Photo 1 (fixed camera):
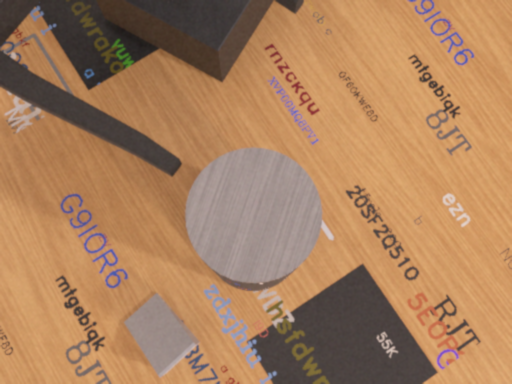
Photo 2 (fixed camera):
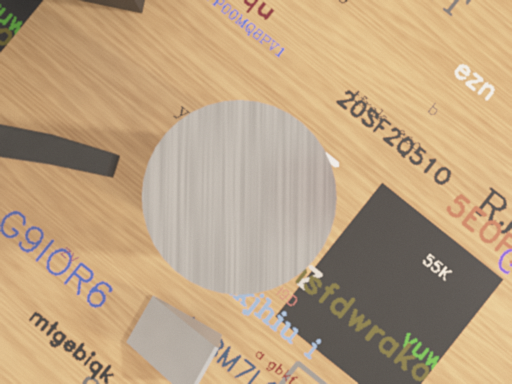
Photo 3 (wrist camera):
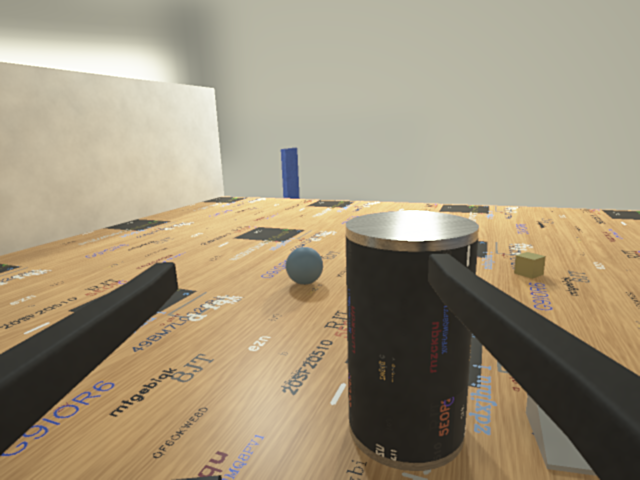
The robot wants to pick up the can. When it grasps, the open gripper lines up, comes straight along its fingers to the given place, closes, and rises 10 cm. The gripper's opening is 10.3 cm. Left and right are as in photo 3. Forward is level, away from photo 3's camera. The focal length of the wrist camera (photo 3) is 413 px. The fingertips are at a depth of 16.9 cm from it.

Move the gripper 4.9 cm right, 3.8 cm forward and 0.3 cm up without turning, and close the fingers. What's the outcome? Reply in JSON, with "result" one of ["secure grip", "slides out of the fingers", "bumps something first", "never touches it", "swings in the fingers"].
{"result": "secure grip"}

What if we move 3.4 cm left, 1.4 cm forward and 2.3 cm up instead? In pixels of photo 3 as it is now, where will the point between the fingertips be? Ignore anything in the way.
[222, 212]

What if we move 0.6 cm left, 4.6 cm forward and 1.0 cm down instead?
[294, 261]

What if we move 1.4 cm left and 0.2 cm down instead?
[267, 278]

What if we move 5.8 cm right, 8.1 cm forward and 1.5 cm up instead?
[405, 200]

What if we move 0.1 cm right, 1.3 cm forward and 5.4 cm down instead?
[310, 371]

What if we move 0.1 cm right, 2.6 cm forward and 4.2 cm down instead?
[310, 334]

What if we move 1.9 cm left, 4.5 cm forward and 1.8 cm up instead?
[266, 209]
